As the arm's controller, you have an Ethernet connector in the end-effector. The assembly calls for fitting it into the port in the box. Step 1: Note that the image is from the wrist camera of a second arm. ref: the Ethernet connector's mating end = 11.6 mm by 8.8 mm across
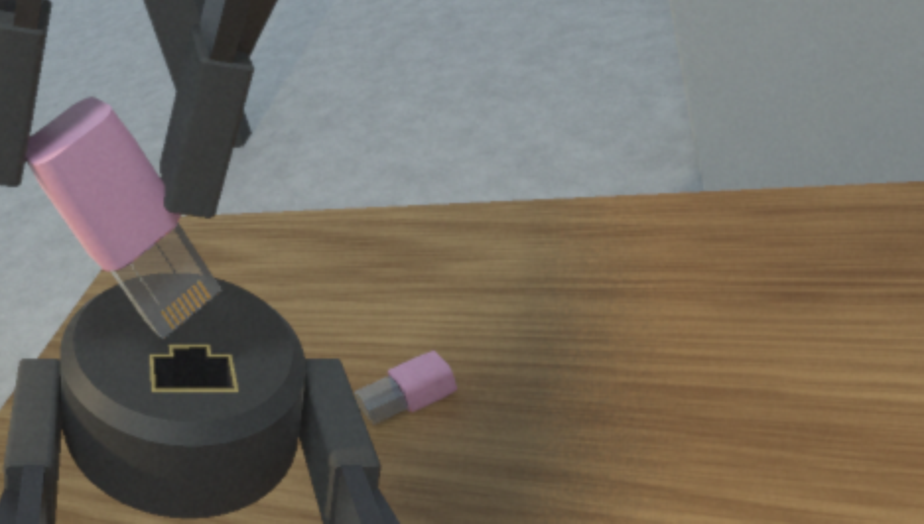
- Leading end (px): (183, 306)
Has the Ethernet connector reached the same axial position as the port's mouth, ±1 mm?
No
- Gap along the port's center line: 13 mm
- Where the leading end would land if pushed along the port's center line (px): (181, 373)
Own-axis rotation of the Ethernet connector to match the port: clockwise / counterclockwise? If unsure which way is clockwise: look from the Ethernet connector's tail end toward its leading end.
Clockwise
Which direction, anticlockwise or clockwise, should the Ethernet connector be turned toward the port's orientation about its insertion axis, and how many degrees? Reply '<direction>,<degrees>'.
clockwise,24.2
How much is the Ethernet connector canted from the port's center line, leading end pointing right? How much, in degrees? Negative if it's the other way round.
+30.2
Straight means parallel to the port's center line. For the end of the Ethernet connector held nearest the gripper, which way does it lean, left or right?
left
